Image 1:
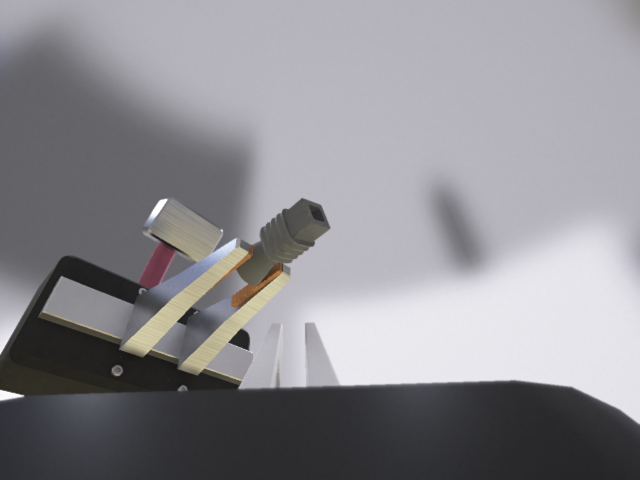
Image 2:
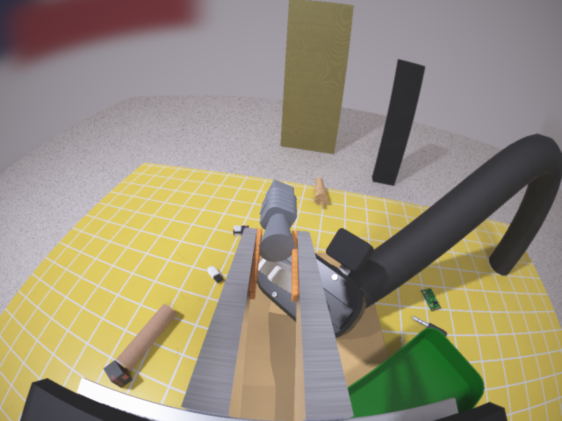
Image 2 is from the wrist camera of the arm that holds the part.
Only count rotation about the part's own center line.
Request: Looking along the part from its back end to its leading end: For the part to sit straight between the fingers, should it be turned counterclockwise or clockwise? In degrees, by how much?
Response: Counterclockwise, 22.5°

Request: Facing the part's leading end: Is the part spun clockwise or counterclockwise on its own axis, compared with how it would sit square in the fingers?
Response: Counterclockwise

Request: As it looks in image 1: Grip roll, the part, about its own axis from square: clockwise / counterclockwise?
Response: Counterclockwise
